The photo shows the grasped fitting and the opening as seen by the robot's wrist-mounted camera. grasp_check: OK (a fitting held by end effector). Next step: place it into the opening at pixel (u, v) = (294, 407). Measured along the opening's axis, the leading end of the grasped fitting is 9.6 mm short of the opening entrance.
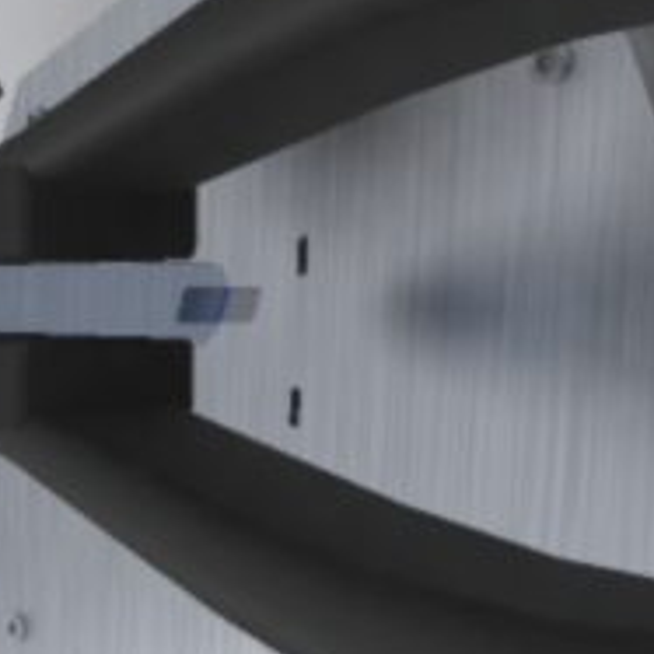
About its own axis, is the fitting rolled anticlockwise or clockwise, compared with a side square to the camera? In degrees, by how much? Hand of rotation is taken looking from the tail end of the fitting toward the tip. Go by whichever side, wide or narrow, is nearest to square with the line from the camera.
Unclear from this view: somewhere between 29° clockwise and 1° clockwise. A closer look or another angle would help.
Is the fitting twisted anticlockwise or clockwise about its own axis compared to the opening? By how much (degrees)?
Can't tell exactly from this view: probably between 24° clockwise and 4° anticlockwise. I'd look again from closer, or from another side.
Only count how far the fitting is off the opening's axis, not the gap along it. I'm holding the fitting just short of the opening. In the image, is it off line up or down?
up
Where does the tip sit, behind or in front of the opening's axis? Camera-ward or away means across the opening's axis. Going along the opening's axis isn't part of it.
In front
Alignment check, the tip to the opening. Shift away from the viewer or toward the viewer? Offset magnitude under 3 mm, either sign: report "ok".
Away
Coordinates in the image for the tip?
(254, 305)
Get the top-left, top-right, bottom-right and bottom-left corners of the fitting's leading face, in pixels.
(257, 286), (263, 288), (252, 323), (246, 320)
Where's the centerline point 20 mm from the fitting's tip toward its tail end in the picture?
(106, 304)
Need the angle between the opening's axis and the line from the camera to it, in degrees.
43
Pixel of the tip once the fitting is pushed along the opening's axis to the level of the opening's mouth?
(320, 305)
